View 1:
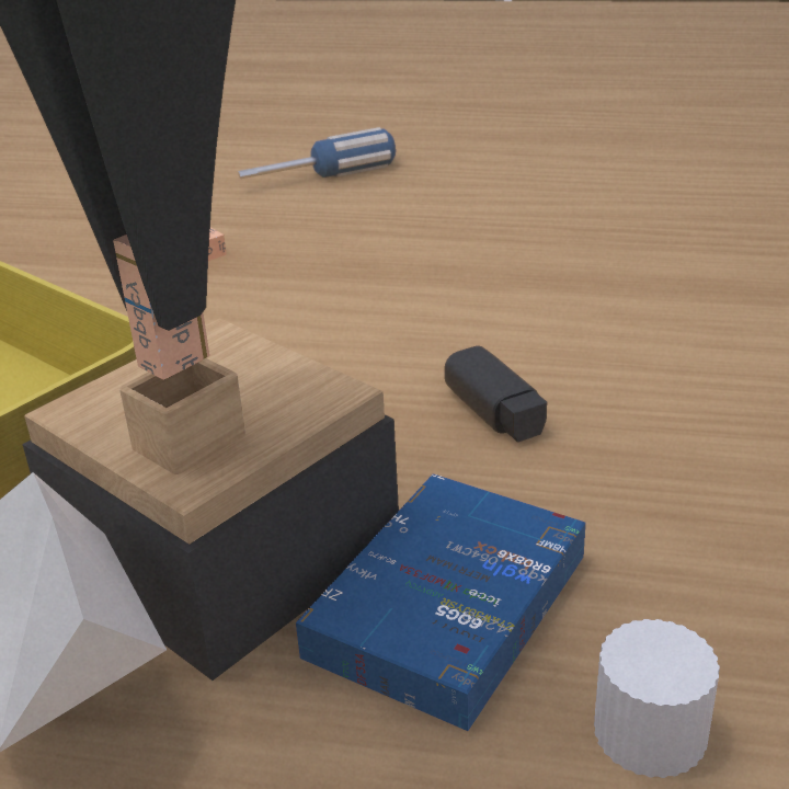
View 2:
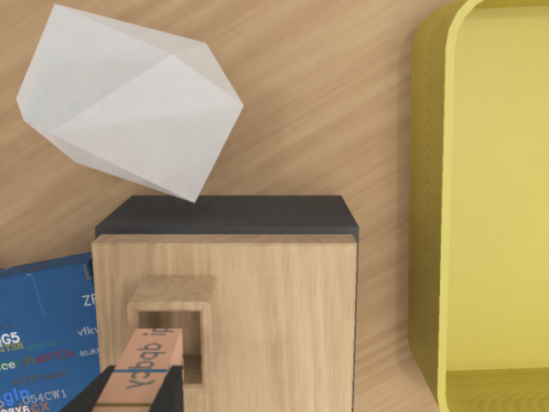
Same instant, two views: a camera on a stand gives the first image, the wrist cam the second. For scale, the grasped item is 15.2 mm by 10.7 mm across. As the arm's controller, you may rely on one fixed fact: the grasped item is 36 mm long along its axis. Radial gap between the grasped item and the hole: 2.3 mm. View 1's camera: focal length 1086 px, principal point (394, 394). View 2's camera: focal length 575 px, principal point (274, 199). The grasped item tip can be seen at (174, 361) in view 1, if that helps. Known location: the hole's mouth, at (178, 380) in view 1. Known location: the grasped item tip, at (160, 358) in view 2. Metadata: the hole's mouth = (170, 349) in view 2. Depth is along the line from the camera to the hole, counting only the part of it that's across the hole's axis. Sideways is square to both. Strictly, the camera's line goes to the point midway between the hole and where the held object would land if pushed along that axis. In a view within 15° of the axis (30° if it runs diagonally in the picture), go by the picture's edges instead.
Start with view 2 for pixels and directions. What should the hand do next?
It's lined up and straight, so push it straight in.
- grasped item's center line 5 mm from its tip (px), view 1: (171, 345)
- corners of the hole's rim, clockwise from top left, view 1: (130, 386), (189, 356), (225, 374), (166, 405)
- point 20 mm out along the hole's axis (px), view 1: (166, 313)
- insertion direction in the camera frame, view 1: [0.04, 0.84, 0.54]
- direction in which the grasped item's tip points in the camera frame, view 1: [0.04, 0.84, 0.53]
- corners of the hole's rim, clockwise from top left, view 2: (137, 312), (199, 312), (201, 385), (141, 385)
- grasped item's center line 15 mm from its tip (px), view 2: (146, 392)
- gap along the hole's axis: 6.6 mm
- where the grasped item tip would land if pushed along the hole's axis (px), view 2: (165, 345)
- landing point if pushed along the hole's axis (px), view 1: (178, 383)
